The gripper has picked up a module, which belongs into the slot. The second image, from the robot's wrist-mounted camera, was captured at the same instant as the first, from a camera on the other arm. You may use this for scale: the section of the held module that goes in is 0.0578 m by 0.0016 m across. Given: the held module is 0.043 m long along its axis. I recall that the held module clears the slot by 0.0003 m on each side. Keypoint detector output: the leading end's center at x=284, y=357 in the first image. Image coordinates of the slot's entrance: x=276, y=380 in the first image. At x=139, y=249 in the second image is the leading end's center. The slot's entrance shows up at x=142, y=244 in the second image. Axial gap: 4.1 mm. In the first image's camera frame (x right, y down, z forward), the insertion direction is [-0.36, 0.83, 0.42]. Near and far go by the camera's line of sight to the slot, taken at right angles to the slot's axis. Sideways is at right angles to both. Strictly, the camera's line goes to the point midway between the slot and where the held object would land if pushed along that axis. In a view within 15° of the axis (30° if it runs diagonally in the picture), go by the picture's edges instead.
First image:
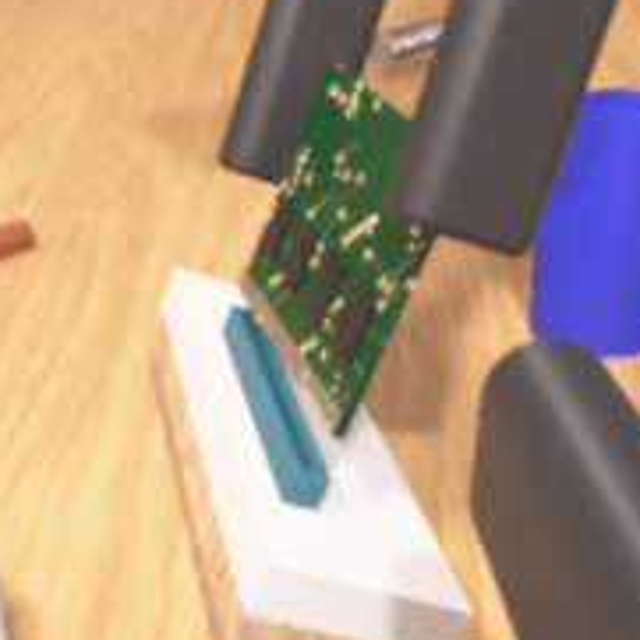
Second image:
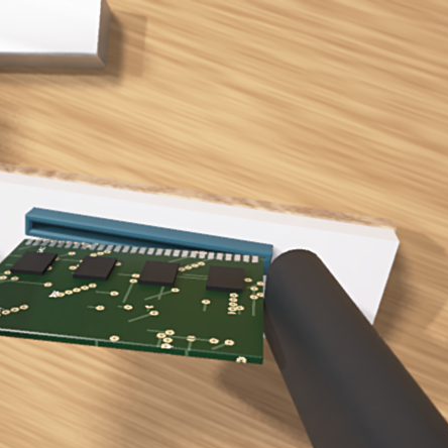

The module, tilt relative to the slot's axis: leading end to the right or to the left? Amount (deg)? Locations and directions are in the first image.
1° right
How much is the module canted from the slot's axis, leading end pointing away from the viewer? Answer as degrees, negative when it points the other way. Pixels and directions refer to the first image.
-2
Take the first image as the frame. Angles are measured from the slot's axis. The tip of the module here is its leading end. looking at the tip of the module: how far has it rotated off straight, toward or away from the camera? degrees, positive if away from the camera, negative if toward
-2°
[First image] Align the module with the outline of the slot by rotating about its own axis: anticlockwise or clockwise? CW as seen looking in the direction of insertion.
Clockwise
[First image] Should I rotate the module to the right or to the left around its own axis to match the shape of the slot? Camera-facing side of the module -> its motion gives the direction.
Left
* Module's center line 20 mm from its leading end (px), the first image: x=331, y=246
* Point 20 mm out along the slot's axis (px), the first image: x=323, y=271
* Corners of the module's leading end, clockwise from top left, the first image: x=238, y=292, x=246, y=294, x=341, y=439, x=331, y=437
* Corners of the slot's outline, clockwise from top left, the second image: x=32, y=222, x=261, y=259, x=260, y=268, x=32, y=230
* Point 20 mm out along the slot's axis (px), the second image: x=122, y=277
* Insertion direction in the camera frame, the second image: [0.23, -0.45, 0.86]
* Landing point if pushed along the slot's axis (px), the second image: x=143, y=243
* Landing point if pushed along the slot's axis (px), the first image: x=275, y=379
